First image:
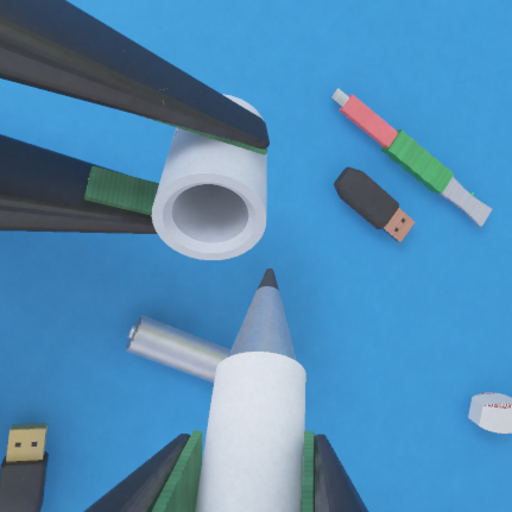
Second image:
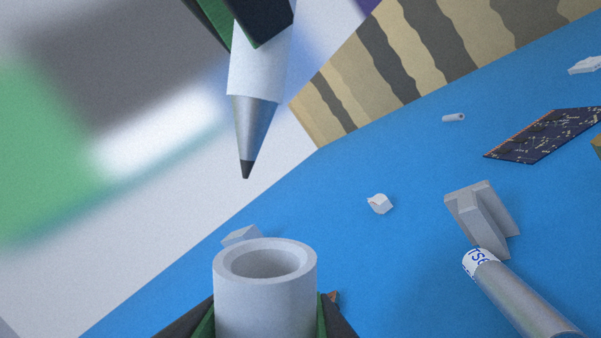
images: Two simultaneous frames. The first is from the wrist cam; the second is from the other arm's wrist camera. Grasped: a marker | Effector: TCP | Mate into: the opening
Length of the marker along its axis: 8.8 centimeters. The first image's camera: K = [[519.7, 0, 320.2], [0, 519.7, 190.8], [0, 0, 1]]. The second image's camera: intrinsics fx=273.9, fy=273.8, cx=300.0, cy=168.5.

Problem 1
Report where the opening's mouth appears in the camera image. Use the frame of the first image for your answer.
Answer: [209, 219]
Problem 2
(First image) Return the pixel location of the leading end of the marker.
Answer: [269, 270]
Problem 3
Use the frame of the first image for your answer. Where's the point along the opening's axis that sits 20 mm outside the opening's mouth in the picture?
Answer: [201, 276]
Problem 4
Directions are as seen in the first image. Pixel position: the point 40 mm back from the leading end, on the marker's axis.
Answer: [253, 459]
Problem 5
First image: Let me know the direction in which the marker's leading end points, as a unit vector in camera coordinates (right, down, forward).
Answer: [0.00, -0.69, 0.72]
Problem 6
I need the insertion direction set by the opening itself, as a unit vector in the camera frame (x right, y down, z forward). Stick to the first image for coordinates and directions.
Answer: [-0.08, -0.59, 0.80]
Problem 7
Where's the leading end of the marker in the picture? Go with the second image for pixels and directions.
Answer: [245, 178]
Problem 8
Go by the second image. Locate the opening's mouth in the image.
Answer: [265, 256]
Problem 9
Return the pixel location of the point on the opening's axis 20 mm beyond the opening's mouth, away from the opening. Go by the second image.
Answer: [264, 186]
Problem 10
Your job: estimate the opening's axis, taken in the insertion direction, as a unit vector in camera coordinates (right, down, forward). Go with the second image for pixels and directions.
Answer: [0.00, 0.99, 0.13]
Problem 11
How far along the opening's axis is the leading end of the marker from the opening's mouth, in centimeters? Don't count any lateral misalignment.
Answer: 2.02 cm
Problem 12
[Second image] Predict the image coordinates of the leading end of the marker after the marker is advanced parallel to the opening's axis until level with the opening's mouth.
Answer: [246, 238]
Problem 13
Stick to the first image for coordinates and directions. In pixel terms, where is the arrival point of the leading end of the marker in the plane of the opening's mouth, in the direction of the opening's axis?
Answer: [269, 214]
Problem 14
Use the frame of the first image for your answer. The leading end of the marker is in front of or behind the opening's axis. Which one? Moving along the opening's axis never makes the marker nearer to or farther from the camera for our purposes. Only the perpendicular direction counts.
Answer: in front
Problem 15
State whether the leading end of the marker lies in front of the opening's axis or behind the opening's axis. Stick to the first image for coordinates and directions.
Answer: in front
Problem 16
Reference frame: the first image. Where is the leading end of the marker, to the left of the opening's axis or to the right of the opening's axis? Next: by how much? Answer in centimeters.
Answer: right, 1.50 cm
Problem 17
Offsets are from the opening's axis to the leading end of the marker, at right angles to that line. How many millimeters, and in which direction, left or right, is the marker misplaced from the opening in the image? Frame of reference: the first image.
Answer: 15.0 mm, right
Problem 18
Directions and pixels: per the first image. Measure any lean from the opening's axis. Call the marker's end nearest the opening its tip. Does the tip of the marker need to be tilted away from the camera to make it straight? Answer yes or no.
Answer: yes
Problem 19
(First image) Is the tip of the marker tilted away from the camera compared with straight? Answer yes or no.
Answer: no
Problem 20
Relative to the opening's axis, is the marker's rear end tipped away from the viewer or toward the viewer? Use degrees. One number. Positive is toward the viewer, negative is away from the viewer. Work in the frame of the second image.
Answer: 1.8
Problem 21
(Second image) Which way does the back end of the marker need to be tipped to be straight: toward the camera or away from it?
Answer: The back end needs to be tipped away from the camera.
